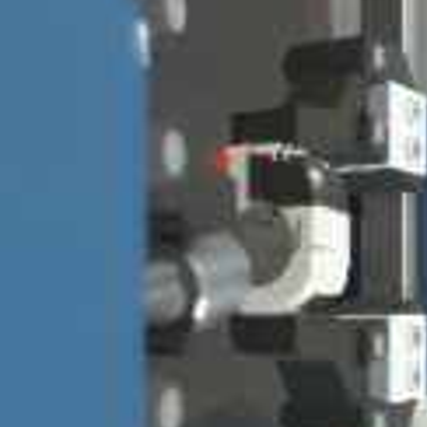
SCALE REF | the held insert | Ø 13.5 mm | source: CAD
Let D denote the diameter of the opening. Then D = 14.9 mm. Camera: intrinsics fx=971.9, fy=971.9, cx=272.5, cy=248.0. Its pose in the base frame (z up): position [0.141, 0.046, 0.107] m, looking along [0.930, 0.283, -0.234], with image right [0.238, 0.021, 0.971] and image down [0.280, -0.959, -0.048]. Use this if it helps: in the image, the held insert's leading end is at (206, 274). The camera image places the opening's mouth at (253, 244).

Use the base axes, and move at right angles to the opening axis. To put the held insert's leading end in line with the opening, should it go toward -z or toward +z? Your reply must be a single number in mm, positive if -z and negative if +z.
4.3
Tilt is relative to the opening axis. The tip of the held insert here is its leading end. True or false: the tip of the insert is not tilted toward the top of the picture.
False
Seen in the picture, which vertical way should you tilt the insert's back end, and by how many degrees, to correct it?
Up, 10°
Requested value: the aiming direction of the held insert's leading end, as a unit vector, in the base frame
[0.92, 0.38, 0.13]
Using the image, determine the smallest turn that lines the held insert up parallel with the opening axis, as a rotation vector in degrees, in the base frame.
[1, 1, -10]
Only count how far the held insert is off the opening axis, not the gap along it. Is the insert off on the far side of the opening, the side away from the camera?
No
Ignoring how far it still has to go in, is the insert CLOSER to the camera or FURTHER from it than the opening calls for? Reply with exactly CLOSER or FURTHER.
CLOSER
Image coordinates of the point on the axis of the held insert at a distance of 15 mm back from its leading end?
(156, 290)
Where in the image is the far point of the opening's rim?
(213, 239)
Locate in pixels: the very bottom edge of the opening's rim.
(247, 287)
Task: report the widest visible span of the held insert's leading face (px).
97 px
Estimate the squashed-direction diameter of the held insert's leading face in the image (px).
87 px
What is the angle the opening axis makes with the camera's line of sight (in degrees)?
21°
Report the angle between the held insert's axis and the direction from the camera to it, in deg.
26°
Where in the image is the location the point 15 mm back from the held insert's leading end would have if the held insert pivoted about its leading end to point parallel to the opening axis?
(157, 269)
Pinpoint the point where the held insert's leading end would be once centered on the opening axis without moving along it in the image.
(177, 230)
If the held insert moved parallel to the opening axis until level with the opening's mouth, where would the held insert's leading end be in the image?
(278, 280)
